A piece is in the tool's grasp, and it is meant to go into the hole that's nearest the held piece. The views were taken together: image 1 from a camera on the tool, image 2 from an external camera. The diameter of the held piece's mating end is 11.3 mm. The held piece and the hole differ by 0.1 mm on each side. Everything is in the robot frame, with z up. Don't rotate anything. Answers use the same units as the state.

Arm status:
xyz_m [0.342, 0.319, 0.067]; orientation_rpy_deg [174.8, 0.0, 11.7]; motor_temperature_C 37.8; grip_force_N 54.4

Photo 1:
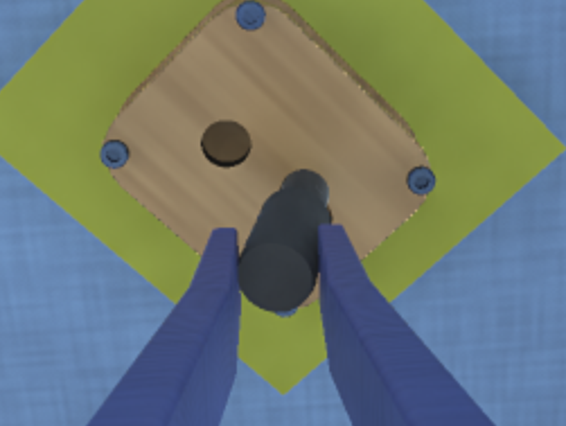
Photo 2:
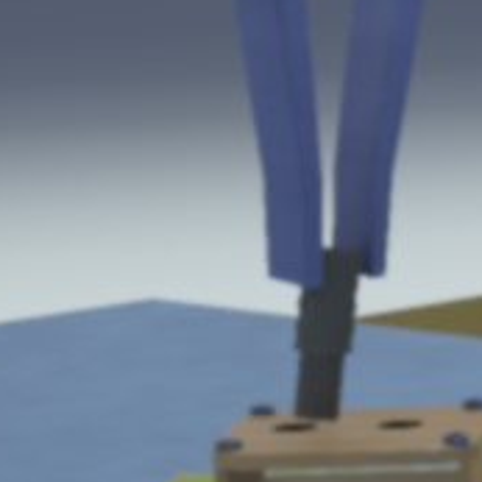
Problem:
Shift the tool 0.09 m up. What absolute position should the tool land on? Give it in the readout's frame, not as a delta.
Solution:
[0.342, 0.319, 0.157]
